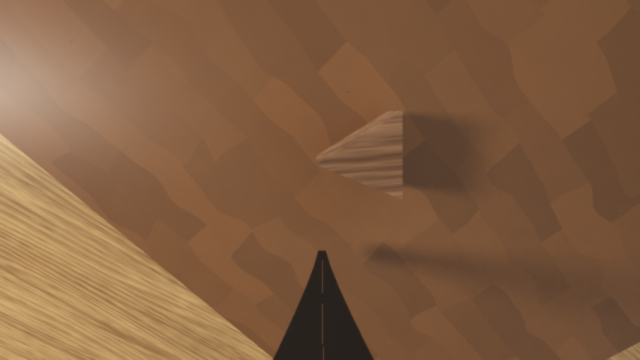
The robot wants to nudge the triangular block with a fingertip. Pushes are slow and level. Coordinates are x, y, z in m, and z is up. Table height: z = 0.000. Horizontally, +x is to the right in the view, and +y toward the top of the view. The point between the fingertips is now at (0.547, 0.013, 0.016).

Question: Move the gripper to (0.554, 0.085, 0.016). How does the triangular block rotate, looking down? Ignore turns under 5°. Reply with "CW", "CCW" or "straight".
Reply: CW

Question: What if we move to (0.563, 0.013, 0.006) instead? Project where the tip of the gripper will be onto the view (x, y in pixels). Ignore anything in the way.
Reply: (346, 248)

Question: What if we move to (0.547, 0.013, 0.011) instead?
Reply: (322, 252)

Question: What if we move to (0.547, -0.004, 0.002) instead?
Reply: (321, 266)
